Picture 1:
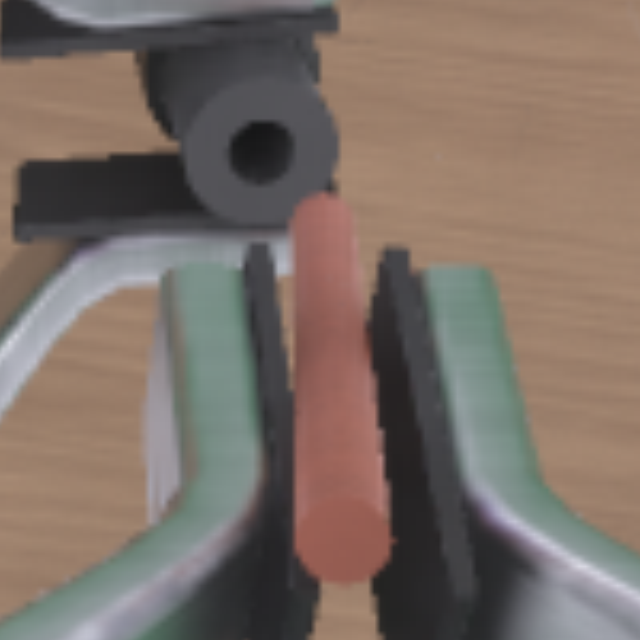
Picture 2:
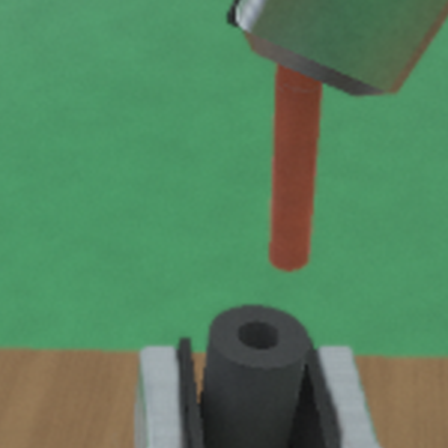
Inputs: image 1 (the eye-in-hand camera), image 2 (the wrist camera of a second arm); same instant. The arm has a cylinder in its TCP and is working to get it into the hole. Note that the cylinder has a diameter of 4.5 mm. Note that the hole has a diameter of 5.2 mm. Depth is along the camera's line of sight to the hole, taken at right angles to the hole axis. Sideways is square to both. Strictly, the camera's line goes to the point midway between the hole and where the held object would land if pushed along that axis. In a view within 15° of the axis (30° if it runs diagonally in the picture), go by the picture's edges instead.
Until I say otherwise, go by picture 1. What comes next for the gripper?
Swing the cylinder's tail end 4.8 degrees right and 9.7 degrees farther from the camera, pivoting on its leading end. Shift the cylinder 2 mm left and 4 mm closer to the camera. Then push it straight in.
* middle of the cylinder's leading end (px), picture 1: (323, 223)
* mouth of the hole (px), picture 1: (261, 152)
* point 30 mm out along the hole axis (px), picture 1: (323, 308)
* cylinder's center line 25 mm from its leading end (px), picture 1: (329, 321)
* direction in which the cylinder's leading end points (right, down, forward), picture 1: [0.17, -0.34, 0.92]
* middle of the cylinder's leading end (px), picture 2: (289, 257)
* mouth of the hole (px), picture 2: (259, 335)
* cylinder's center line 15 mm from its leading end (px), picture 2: (295, 149)
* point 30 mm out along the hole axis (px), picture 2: (300, 96)
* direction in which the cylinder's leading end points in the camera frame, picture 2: [0.13, 0.62, 0.78]
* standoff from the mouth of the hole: 9 mm
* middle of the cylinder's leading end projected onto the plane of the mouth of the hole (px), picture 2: (277, 318)
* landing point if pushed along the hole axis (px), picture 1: (305, 181)
